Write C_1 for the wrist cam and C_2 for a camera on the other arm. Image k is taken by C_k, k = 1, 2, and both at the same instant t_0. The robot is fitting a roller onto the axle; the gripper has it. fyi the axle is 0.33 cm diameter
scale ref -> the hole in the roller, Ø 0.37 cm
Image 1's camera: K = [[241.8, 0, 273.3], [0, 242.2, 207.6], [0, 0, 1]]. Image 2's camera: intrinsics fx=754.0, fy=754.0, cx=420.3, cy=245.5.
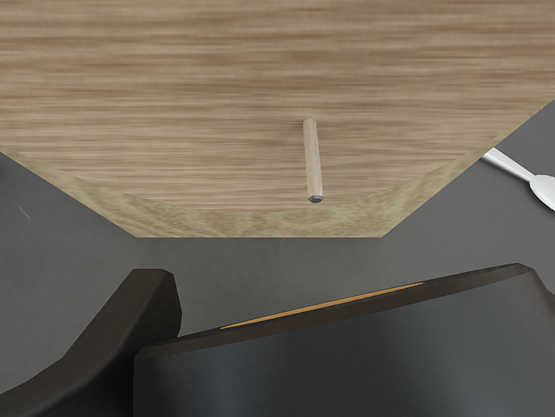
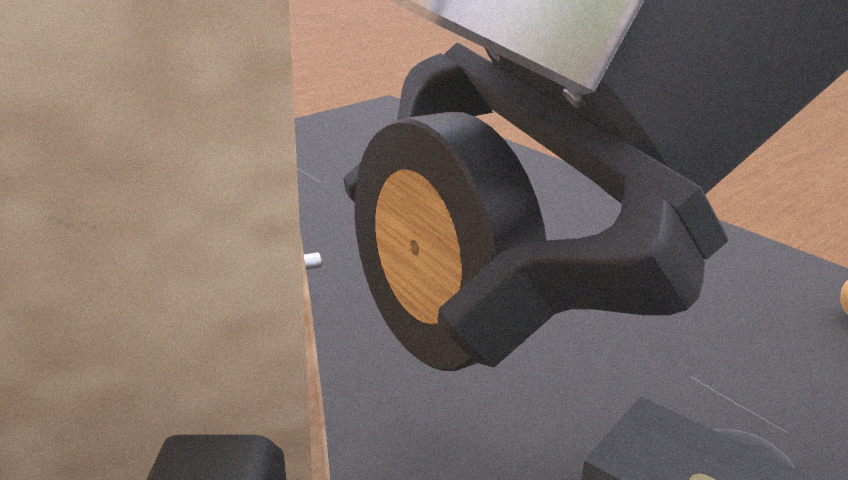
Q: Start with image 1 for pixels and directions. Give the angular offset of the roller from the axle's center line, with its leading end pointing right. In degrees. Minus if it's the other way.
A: -11
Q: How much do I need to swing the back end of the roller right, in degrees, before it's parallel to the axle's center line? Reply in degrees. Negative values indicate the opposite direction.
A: -11
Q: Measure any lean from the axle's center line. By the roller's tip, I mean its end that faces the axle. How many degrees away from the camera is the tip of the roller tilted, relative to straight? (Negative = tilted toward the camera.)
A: -5°
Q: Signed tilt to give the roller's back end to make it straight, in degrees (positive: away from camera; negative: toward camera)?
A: -5°
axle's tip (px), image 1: (316, 200)
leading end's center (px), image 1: (318, 305)
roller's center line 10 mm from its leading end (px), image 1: (335, 370)
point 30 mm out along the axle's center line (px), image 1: (329, 363)
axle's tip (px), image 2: (321, 259)
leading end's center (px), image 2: (414, 247)
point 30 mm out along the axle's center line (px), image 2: (448, 239)
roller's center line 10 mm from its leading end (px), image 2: (450, 239)
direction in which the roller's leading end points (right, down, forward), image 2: [-0.83, 0.20, -0.51]
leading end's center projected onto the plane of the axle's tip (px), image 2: (322, 262)
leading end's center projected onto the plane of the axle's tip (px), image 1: (310, 200)
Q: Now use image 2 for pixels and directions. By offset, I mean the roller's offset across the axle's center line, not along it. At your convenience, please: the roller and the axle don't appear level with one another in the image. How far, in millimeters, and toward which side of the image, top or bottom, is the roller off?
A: Toward the bottom, 0.7 mm
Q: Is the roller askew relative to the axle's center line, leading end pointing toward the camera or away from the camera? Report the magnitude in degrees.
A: toward, 11°
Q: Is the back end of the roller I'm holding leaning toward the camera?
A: No.
